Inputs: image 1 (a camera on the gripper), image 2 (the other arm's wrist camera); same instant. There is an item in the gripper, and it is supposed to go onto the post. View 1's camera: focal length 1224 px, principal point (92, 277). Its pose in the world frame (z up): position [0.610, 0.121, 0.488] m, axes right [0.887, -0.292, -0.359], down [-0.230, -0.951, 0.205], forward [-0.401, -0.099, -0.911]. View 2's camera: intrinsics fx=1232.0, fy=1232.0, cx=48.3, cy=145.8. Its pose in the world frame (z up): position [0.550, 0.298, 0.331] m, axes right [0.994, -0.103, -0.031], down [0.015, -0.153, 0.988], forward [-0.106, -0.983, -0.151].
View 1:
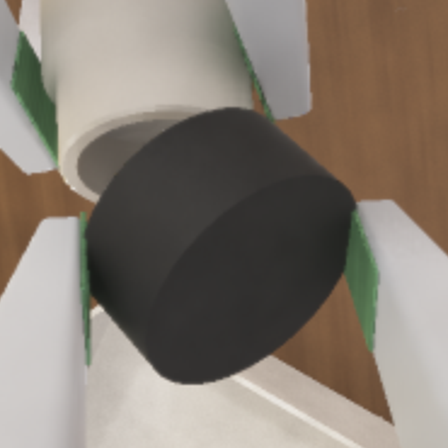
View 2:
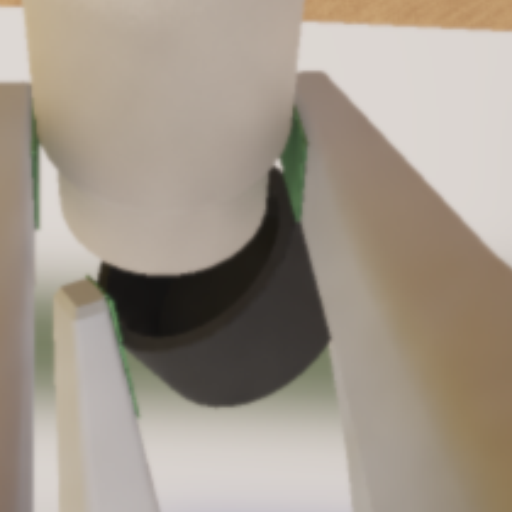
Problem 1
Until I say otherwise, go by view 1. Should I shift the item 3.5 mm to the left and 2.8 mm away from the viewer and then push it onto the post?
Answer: Not yet. Swing the item's back end 31° to the left and 15° away from the viewer, pivoting on its leading end. Then make that move, and push it straight on.
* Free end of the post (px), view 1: (158, 165)
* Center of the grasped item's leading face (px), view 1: (184, 213)
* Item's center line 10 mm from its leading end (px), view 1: (224, 254)
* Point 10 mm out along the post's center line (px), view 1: (161, 222)
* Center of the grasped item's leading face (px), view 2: (189, 247)
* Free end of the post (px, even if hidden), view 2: (162, 196)
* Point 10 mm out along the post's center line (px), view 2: (162, 239)
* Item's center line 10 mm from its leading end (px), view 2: (225, 282)
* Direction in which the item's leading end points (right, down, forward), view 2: [-0.62, -0.59, -0.53]
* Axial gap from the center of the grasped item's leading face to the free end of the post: 10.3 mm
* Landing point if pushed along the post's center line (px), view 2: (190, 203)
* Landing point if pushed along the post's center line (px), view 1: (180, 153)
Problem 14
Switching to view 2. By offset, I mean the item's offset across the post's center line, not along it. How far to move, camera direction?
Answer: 1.3 mm away from the camera.
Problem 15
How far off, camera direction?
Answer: 1.3 mm too close to the camera.
